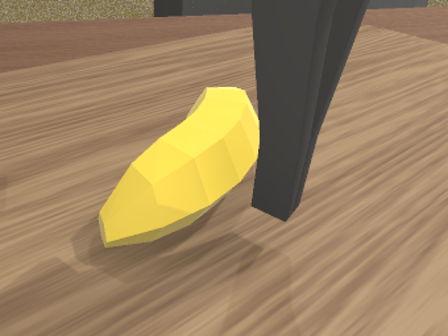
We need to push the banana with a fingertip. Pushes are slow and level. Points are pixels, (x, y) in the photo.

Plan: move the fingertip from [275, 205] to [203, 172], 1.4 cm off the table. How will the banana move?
It slides, and turns clockwise by about 15° (seen from above).
